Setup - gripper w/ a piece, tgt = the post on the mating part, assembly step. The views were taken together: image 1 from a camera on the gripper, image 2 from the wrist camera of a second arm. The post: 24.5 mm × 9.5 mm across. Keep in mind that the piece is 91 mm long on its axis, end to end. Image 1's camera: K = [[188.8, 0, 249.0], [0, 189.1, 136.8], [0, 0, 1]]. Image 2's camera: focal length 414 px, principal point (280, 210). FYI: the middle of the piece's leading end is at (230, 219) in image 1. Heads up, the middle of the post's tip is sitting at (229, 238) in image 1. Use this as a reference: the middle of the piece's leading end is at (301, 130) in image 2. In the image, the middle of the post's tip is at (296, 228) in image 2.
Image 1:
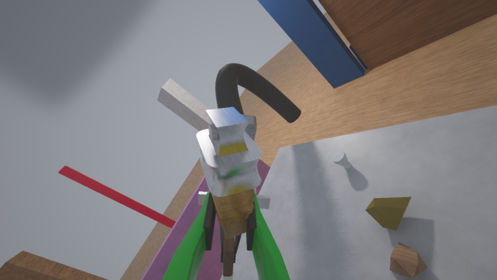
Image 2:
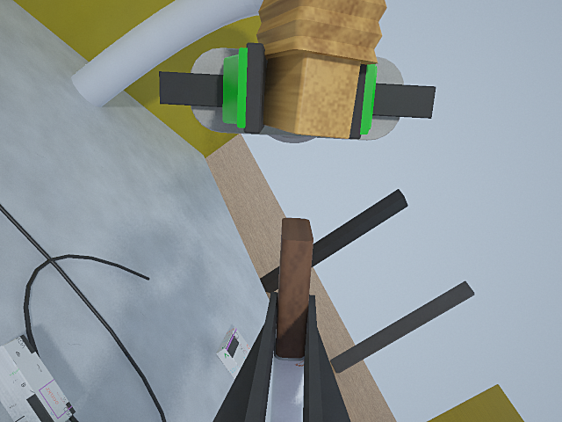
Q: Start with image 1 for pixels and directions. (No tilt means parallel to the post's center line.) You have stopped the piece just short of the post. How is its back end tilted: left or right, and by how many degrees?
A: Left, 4°

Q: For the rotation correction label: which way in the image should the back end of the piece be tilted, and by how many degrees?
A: Right, 4°

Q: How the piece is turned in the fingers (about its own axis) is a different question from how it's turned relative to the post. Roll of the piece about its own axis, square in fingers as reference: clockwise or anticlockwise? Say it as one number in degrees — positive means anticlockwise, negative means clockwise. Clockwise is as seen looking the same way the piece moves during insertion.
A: 20

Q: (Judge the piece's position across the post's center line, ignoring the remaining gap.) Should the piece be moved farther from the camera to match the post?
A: Yes

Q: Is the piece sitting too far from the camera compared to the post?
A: No

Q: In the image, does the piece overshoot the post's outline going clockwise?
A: No.

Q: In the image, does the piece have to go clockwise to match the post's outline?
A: Yes.
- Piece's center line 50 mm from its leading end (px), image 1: (228, 170)
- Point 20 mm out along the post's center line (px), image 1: (230, 223)
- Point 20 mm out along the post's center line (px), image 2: (300, 166)
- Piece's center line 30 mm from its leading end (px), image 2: (314, 27)
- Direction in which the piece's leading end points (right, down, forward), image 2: [-0.11, 0.96, 0.25]
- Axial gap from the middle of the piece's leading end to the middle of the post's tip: 30.6 mm
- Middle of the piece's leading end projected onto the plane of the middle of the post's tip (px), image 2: (295, 224)
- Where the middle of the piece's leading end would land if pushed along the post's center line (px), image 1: (229, 242)
